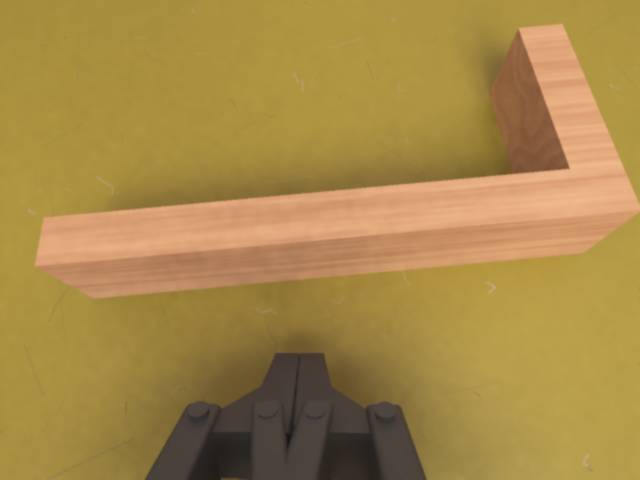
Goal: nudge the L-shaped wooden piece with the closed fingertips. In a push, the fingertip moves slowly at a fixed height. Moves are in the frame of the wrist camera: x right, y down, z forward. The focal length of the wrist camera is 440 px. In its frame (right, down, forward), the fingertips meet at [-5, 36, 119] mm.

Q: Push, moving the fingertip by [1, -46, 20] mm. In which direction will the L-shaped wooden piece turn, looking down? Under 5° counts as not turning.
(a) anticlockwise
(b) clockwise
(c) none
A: b

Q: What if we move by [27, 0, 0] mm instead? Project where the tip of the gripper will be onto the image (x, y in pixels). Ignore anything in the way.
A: [400, 374]
